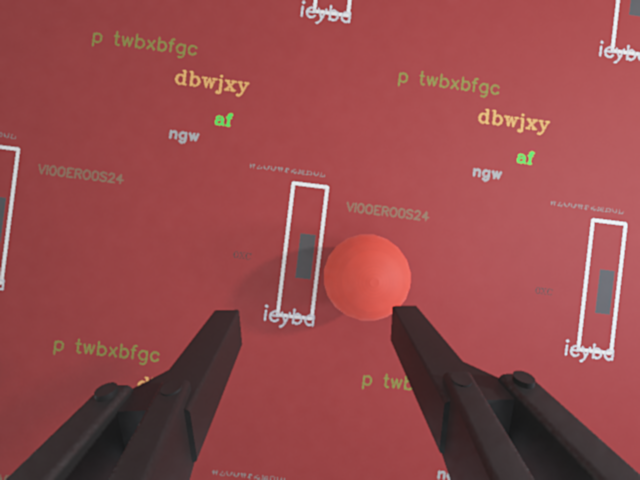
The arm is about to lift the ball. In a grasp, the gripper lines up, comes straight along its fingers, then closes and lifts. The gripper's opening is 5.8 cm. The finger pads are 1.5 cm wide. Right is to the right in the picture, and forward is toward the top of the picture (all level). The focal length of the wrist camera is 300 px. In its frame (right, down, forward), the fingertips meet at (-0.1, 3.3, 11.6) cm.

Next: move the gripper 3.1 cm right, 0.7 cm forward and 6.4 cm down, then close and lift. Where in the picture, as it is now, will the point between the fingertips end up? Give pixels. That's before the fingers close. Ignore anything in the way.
(366, 284)

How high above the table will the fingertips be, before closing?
3.0 cm

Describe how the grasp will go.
It's held firmly, and lifts cleanly.

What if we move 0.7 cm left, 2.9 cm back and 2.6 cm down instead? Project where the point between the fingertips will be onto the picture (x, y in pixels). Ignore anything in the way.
(302, 371)

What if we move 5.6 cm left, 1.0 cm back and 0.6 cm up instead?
(162, 358)

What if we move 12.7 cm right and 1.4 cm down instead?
(605, 315)

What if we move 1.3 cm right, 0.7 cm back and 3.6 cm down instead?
(341, 318)
